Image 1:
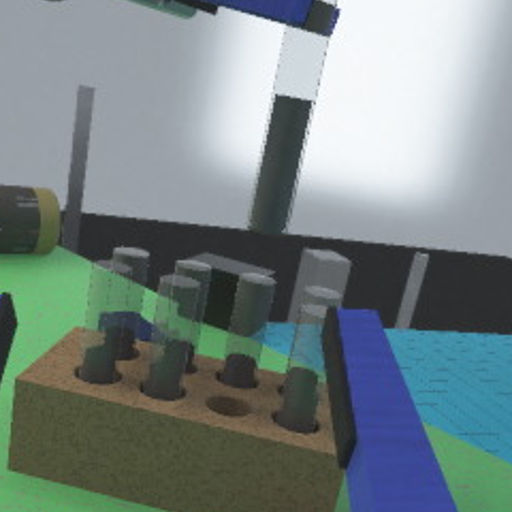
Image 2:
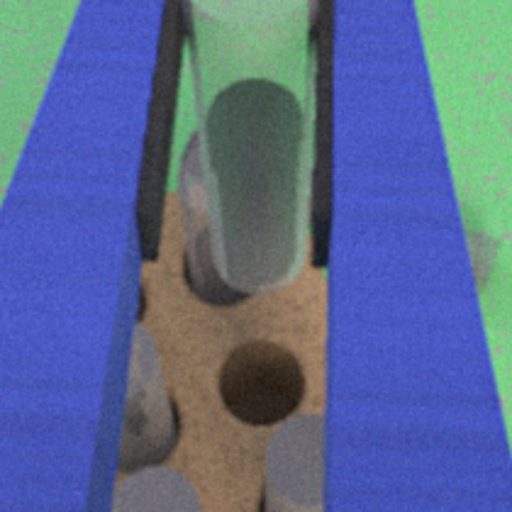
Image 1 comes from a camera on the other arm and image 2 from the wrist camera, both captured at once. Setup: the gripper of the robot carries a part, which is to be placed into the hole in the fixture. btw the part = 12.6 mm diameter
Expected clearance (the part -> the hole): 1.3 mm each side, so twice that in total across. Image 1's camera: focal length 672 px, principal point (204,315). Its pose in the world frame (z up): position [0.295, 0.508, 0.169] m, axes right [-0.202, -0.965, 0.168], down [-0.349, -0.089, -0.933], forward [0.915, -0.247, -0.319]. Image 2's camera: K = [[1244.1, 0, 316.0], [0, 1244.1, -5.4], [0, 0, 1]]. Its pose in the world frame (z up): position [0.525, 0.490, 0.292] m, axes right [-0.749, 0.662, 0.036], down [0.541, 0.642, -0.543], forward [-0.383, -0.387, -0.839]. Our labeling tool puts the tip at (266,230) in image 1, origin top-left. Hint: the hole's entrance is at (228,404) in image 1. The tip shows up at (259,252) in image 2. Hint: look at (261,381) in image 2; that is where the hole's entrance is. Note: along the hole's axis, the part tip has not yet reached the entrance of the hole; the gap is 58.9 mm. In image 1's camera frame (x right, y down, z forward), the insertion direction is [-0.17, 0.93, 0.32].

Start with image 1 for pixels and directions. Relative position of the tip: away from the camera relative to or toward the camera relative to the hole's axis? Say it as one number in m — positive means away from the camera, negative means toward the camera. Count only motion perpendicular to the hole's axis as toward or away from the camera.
0.000

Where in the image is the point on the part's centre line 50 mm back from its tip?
(302,55)

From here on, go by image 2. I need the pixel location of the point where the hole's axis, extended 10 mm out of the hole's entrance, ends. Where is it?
(261,364)

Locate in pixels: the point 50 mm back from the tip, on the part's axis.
(253,69)

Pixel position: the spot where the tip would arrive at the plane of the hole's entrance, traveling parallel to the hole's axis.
(260,376)

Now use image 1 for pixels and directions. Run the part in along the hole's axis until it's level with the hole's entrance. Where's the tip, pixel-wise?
(230,405)

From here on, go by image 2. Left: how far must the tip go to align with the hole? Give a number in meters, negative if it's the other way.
0.000
